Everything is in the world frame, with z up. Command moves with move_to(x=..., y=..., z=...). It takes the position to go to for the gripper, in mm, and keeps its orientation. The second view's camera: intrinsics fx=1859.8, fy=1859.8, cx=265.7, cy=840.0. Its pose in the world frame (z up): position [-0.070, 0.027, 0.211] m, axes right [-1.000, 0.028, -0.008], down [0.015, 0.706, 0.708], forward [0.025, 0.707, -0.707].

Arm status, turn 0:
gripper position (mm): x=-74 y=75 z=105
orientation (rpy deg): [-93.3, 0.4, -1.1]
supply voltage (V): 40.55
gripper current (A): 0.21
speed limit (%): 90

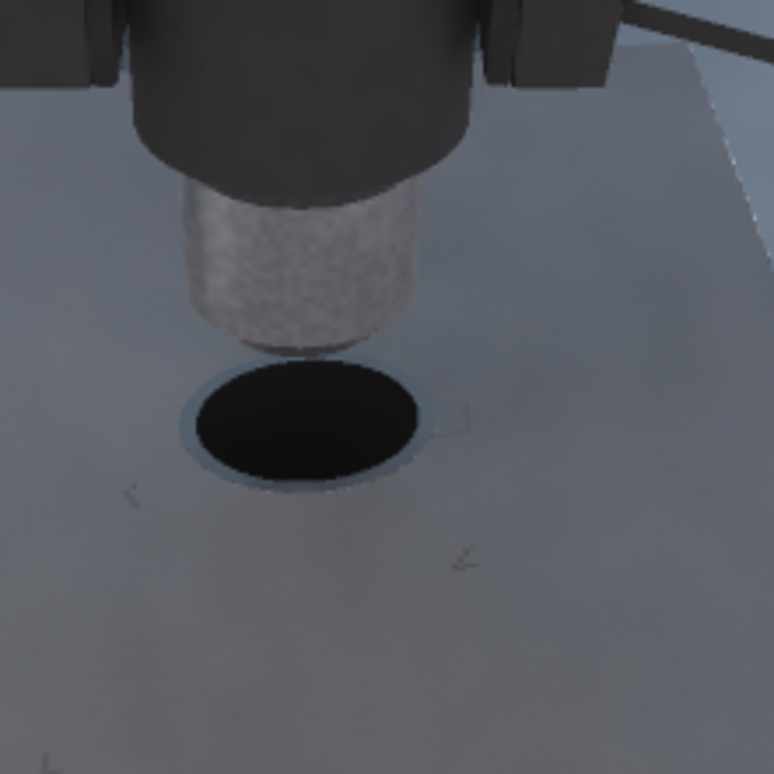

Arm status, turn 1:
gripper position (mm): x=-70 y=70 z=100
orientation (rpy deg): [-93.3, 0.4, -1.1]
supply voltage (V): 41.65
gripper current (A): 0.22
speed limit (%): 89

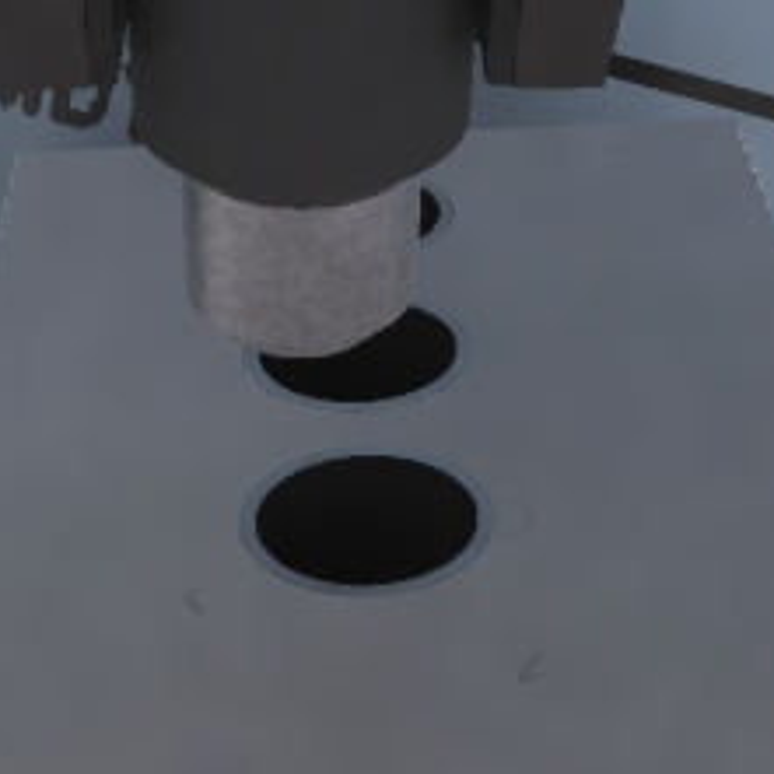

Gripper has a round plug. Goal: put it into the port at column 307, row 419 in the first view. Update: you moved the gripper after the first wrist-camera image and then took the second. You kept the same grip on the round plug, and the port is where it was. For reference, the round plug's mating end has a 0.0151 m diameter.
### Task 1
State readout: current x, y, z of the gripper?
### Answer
x=-70 y=70 z=100

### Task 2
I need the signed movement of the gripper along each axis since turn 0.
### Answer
x=4 y=-5 z=-5

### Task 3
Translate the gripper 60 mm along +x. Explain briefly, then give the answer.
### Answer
Now at x=-70 y=70 z=100
Move by x=60 y=0 z=0
x: -70 + 60 = -10
y: 70 + 0 = 70
z: 100 + 0 = 100
So: move_to(x=-10, y=70, z=100)
